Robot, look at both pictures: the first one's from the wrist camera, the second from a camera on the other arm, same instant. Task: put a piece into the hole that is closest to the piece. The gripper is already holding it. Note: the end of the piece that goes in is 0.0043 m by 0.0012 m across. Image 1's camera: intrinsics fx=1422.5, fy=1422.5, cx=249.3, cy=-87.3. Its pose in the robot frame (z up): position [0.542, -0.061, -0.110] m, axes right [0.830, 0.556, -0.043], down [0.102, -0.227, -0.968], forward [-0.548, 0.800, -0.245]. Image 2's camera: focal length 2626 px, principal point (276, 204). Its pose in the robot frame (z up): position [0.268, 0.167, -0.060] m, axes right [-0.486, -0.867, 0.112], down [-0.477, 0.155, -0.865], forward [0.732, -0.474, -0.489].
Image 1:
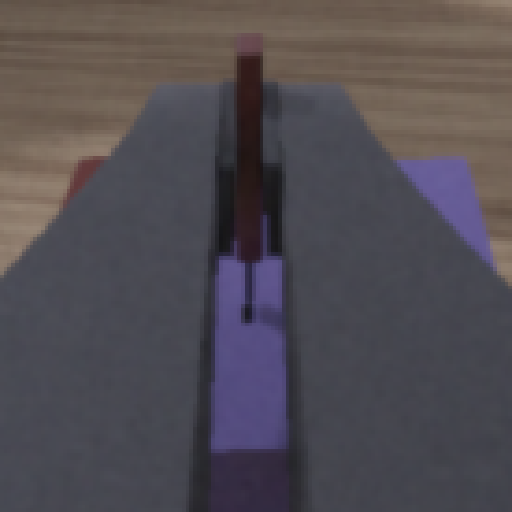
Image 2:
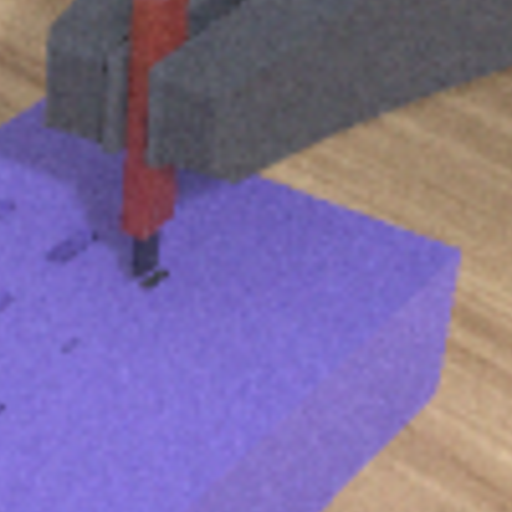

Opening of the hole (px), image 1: (247, 313)
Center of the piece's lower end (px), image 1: (249, 292)
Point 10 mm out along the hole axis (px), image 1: (244, 232)
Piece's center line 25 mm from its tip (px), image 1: (249, 85)
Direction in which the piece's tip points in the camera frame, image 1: [0.00, 0.97, 0.25]
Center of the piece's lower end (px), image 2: (144, 270)
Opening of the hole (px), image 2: (153, 279)
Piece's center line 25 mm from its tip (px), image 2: (158, 36)
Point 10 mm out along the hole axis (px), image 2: (163, 190)
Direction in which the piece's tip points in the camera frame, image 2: [-0.07, 0.88, 0.47]
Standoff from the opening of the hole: 1.7 mm
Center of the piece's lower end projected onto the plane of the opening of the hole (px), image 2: (143, 285)
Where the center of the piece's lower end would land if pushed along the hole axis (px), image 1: (250, 305)

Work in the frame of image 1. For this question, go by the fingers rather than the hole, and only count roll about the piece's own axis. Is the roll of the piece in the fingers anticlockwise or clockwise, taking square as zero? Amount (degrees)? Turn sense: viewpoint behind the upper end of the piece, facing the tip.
Hard to tell from this view: somewhere between 31.0° clockwise and 12.0° anticlockwise. I'd look again from closer, or from another side.

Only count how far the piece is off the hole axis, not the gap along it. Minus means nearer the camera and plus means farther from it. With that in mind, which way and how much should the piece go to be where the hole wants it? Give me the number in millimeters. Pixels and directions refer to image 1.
-1.6 mm

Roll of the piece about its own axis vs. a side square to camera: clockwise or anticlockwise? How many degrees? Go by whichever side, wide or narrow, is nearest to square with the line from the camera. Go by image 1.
Unclear from this view: probably between 36.0° clockwise and 7.0° anticlockwise. A closer look or another angle would help.

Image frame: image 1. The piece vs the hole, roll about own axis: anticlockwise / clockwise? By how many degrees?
Hard to tell from this view: probably between 12.0° clockwise and 31.0° anticlockwise. I'd look again from closer, or from another side.

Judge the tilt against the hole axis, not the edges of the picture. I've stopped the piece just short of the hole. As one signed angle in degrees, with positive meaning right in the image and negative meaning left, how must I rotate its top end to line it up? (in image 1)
-2.5°

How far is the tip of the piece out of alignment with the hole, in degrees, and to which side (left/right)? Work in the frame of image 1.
2.5 degrees, left
